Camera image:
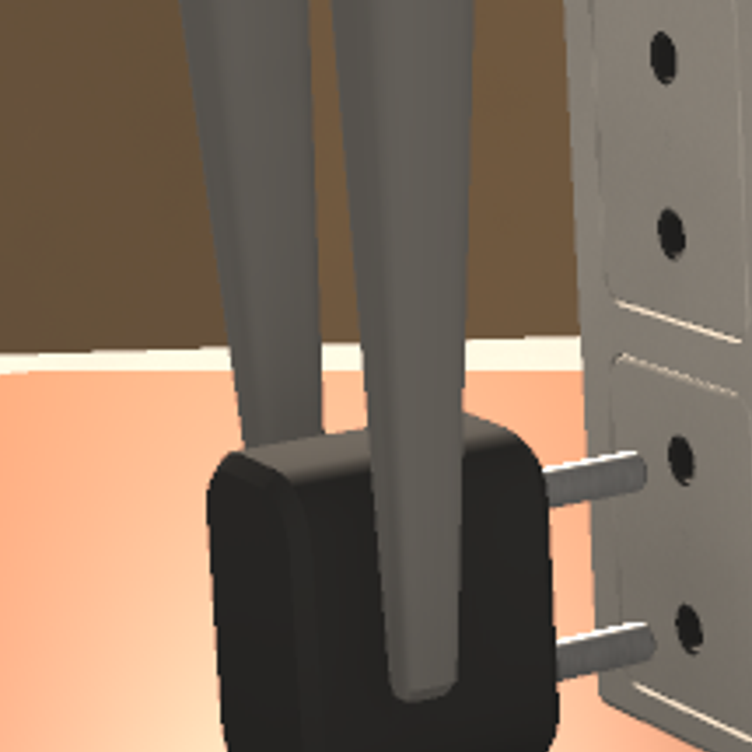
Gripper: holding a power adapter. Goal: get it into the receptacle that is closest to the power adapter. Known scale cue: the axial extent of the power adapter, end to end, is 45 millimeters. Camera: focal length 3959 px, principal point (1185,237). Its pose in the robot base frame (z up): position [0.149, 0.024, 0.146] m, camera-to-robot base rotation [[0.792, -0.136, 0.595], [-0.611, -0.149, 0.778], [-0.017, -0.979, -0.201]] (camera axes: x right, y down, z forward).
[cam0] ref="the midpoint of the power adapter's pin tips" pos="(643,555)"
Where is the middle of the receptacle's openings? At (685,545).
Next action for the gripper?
It's lined up and straight, so push it straight in.
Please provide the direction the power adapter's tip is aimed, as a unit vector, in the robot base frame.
[1.00, 0.00, 0.00]
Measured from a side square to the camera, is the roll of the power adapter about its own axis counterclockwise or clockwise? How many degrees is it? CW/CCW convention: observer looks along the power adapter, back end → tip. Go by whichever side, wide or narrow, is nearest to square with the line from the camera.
18 degrees clockwise
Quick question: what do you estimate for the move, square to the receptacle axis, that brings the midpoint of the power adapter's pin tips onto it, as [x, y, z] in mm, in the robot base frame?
[0.0, 0.1, 0.1]
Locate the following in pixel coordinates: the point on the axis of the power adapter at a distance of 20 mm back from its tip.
(476,591)
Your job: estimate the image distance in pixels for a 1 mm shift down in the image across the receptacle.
9.2
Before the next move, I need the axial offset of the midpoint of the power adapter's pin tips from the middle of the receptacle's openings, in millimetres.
5.2
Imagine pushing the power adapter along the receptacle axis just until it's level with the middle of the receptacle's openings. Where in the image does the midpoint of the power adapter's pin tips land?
(685,546)
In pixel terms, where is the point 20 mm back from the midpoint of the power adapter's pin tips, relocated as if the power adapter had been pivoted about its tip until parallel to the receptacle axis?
(476,591)
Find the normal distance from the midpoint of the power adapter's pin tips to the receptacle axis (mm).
0.2
